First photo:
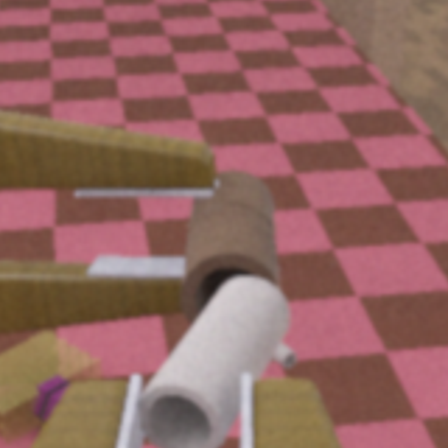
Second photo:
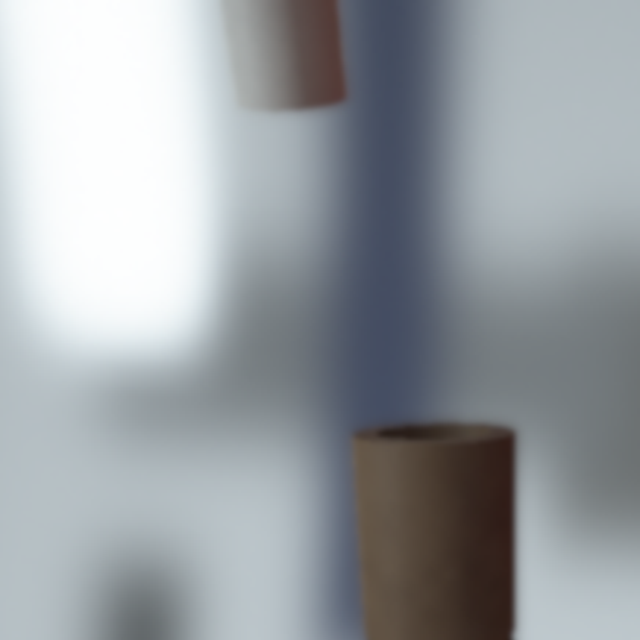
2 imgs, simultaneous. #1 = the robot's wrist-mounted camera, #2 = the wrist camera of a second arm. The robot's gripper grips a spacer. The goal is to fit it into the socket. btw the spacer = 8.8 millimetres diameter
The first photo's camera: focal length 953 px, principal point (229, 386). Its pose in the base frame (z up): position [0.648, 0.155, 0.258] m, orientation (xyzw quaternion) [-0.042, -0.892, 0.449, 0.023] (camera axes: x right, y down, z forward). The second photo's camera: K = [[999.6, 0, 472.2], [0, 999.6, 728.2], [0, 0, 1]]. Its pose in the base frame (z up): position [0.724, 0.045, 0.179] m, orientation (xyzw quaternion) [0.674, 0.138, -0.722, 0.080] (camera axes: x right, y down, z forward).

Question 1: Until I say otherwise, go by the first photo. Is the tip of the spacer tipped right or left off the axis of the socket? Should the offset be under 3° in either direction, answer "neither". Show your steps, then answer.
Tip at (252, 313)
20 mm back along its center line: (189, 408)
If it were straight, that would be at (253, 412)
The difference has a component of 64.7 px left
At about 10.68 px/mm, that's 64.7 / 10.68 = 6.1 mm
Its rear end leans asin(6.1 / 20) = 18° that way, so its tip points right
=> right

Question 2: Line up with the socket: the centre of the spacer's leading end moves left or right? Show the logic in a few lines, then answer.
Tip at (252, 313), socket at (230, 299)
Gap along the axis ≈ 24.5 mm
Pushed straight in, it lands at (251, 227)
Its miss has a component of 20.3 px right
Scale that way ≈ 7.37 px/mm
Offset = 20.3 / 7.37 = 2.8 mm
=> left

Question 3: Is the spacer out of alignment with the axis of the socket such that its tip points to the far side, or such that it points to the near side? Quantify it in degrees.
near side, 1°

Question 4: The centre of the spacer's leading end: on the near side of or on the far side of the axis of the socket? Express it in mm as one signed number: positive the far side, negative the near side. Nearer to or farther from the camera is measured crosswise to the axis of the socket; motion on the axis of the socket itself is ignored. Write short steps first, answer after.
The first photo: tip at (252, 313), socket at (230, 299)
The second photo: tip at (291, 100), socket at (433, 432)
Let g be the gap along the axis, d the offset away from the first photo's camera, and s the offset to the right in the first photo
s ≈ 2.7 mm
In the first photo it looks 1.5 mm out along the axis: 0.45 g + 0.89 d - 0.02 s = 1.5
In the second photo it looks 24.8 mm out along the axis: 0.99 g - 0.02 d + 0.12 s = 24.8
Solving: g = 24.5 mm, d = -10.6 mm
=> -10.6

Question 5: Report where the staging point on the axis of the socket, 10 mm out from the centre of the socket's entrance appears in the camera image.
(229, 333)

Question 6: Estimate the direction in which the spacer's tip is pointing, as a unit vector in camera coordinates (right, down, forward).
[0.32, -0.51, 0.80]

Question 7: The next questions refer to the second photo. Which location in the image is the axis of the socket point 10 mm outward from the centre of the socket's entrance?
(429, 302)

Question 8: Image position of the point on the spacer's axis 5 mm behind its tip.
(281, 22)

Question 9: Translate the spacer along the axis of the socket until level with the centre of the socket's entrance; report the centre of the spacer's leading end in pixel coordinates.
(316, 428)
